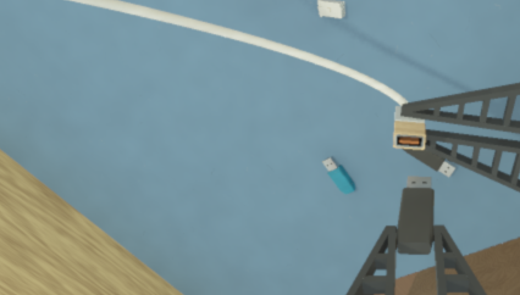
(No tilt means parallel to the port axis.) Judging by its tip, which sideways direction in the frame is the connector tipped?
Right
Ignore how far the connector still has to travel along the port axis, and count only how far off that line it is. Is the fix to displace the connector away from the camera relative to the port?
No
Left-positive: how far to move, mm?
4.8 mm
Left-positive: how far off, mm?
-4.8 mm
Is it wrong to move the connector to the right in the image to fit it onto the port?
Yes
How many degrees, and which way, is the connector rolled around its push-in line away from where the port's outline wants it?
5° counterclockwise.
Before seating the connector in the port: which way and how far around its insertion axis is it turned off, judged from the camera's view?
counterclockwise 5°
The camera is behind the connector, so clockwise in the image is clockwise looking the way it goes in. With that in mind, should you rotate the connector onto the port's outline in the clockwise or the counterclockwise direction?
Rotate it in the clockwise direction.
